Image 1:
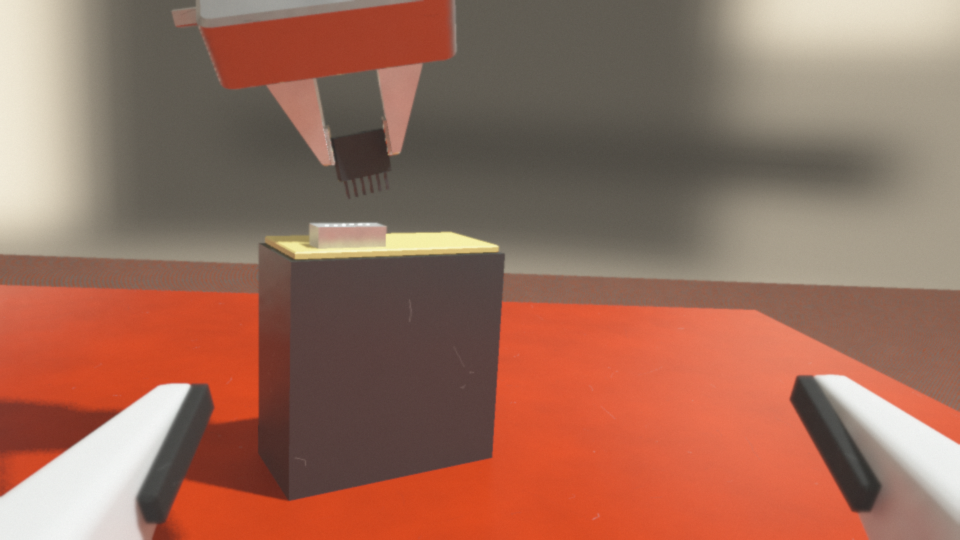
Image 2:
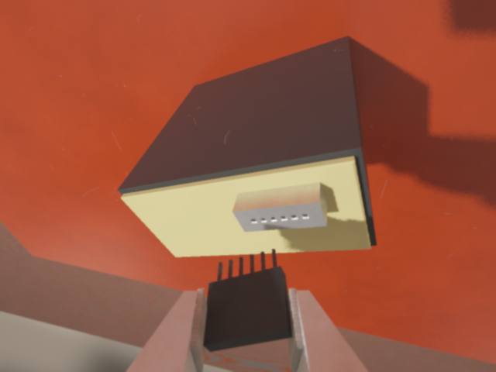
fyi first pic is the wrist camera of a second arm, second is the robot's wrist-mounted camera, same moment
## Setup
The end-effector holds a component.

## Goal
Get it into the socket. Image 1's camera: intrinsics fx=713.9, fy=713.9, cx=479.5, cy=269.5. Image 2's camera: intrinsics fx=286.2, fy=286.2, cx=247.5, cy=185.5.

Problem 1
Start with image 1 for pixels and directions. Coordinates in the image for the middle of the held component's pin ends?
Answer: (368,193)
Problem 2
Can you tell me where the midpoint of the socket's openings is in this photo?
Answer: (348,224)
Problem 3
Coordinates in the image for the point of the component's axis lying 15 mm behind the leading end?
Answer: (361,157)
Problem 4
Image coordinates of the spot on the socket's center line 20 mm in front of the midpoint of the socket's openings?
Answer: (349,175)
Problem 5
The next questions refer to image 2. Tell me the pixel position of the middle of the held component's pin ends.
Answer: (246,256)
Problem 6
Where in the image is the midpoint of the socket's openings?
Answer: (278,218)
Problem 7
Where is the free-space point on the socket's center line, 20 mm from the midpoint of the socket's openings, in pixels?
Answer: (268,275)
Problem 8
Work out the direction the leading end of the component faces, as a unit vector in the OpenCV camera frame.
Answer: [-0.01, -0.63, 0.78]
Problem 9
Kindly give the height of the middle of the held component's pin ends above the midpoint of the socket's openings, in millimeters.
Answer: 12.5
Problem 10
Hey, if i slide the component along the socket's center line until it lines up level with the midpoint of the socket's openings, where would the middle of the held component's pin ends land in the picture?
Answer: (254,224)
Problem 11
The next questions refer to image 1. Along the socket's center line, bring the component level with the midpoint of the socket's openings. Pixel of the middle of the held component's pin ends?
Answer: (367,224)
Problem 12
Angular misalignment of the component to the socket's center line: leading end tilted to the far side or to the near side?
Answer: Far side
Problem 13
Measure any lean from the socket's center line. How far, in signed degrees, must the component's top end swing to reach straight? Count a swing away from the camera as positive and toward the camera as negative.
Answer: +6°
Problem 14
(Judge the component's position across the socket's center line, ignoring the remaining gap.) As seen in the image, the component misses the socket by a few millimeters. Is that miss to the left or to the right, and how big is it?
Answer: To the right, 7.8 mm
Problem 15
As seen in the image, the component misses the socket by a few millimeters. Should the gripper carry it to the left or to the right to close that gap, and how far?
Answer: To the left, 7.8 mm
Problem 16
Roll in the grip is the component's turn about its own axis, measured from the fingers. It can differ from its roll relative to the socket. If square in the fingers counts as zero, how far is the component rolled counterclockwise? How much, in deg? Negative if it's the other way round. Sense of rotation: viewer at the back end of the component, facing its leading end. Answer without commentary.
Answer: 22
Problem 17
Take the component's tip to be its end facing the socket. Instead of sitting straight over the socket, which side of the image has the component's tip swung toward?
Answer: Right
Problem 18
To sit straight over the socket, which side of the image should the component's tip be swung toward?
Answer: Left
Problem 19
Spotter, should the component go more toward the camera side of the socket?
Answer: Yes
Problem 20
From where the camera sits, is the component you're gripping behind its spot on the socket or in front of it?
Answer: Behind
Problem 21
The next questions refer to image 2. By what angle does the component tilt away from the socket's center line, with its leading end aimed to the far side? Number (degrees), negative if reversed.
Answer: 7
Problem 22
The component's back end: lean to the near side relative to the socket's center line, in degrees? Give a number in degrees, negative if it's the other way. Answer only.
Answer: 7
